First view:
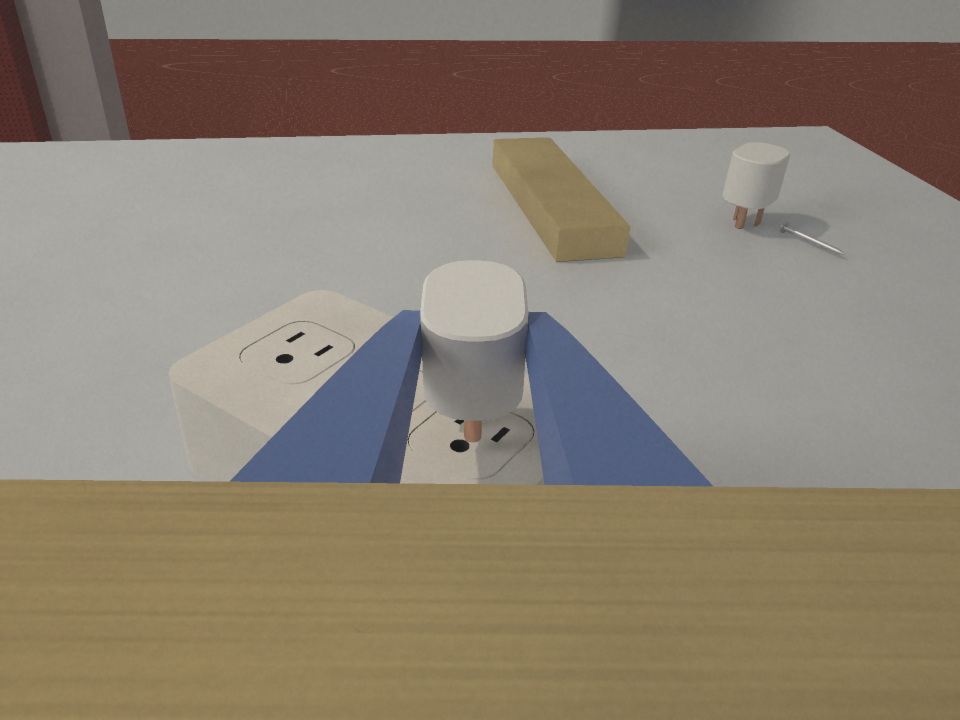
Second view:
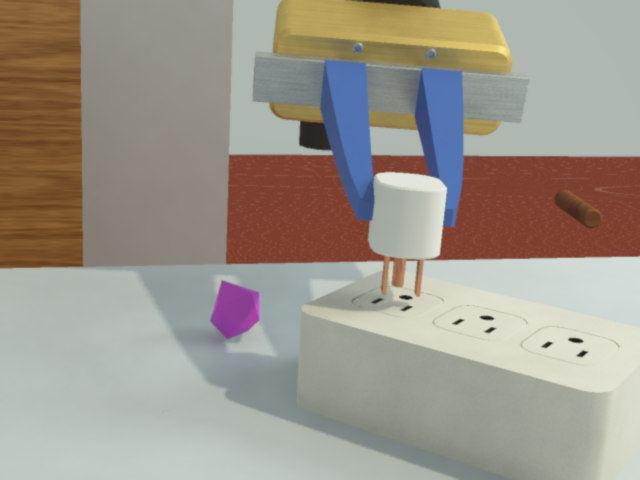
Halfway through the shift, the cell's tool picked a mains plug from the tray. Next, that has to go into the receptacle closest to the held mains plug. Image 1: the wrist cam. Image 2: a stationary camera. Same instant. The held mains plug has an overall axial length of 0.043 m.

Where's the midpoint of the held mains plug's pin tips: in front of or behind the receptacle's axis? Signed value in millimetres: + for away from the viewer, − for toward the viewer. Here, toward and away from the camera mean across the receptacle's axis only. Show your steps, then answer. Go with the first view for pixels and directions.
The first view: leading end at (473,423), receptacle at (471,434)
The second view: leading end at (398,290), receptacle at (398,301)
Let g be the gap along the axis, d the offset away from the first view's camera, and s the offset to the right in the first view
s ≈ 0.1 mm
In the first view it looks 3.3 mm out along the axis: 0.76 g + 0.64 d = 3.3
In the second view it looks 4.2 mm out along the axis: 0.95 g - 0.32 d - 0.03 s = 4.2
Solving: g = 4.4 mm, d = -0.1 mm
Final answer: -0.1
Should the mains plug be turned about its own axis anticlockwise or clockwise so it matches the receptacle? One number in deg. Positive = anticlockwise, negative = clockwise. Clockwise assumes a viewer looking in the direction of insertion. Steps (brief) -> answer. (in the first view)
Across its leading end, its midline runs from (447,422) to (498,423)
Matched to the receptacle, that would run from (452,413) to (494,433)
So it's rolled about 35° anticlockwise
Final answer: -35
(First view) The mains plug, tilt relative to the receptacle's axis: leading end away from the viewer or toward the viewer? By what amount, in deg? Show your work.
If it were straight, the mains plug would be seen about 51° from end-on
It's seen about 47° from end-on
Its top leans 51 - 47 = 4° toward the viewer, so its leading end points away from the viewer
Final answer: 4 degrees away
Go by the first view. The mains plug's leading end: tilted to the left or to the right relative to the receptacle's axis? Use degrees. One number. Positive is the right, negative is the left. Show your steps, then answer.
Leading end at (473,423)
30 mm back along its center line: (474,336)
If it were straight, that would be at (477,332)
The difference has a component of 3.6 px to the left
At about 3.89 px/mm, that's 3.6 / 3.89 = 0.9 mm
Its top leans asin(0.9 / 30) = 2° that way, so its leading end points to the right
Final answer: 2
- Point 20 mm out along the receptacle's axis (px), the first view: (474,377)
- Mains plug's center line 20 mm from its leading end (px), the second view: (404,239)
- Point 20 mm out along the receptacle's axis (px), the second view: (402,251)
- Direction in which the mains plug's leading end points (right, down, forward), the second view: [-0.08, 0.97, 0.21]
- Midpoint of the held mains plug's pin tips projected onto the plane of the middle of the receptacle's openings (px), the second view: (398,301)
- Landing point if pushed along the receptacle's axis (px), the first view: (472,435)
